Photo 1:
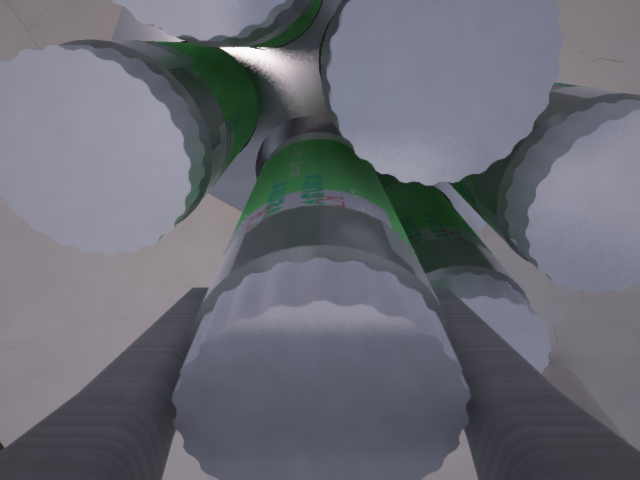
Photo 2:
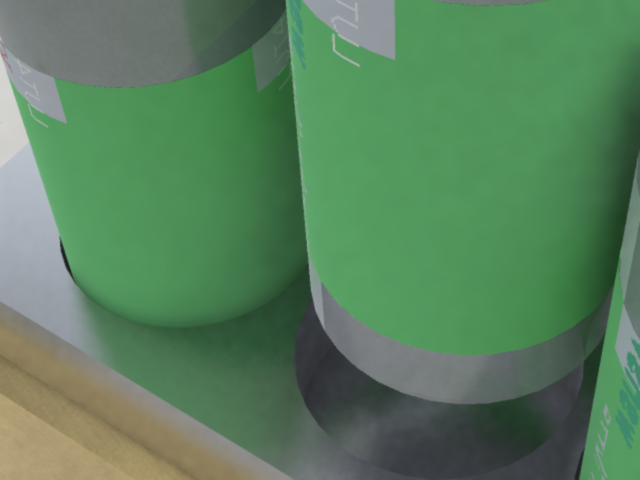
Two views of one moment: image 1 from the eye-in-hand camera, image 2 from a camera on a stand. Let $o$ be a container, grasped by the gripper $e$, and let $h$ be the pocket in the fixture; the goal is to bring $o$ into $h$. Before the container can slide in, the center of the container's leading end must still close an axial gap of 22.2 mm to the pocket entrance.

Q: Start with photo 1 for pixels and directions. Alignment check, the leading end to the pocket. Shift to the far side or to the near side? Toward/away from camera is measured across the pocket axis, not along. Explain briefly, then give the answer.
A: Photo 1: leading end at (317, 191), pocket at (310, 172)
Photo 2: leading end at (462, 282), pocket at (437, 351)
Let g be the gap along the axis, d the offset away from photo 1's camera, and s the offset to the right in photo 1
s ≈ 3.8 mm
In photo 1 it looks 7.4 mm out along the axis: 0.28 g + 0.96 d - 0.03 s = 7.4
In photo 2 it looks 11.3 mm out along the axis: 0.56 g - 0.83 d - 0.04 s = 11.3
Solving: g = 22.4 mm, d = 1.3 mm
So: near side

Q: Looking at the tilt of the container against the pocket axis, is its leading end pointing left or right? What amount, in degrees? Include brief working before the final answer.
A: Leading end at (317, 191)
50 mm back along its center line: (318, 244)
If it were straight, that would be at (316, 245)
The difference has a component of 1.7 px right
At about 3.28 px/mm, that's 1.7 / 3.28 = 0.5 mm
Its rear end leans asin(0.5 / 50) = 1° that way, so its leading end points left
So: 1° left

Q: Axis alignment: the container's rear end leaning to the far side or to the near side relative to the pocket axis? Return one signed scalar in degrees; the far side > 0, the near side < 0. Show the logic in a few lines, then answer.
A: If it were straight, the container would be seen about 19° from end-on
It's seen about 19° from end-on
Its rear end leans 19 - 19 = 0°
So: 0
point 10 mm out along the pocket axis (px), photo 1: (309, 178)
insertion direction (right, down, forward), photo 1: [0.00, -0.44, 0.90]
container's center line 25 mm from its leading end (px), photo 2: (467, 180)
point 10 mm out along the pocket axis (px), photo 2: (438, 318)
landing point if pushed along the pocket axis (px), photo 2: (459, 358)
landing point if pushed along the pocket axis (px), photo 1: (318, 175)

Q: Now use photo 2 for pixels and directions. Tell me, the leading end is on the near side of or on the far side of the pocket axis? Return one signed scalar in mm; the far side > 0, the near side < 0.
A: -1.4
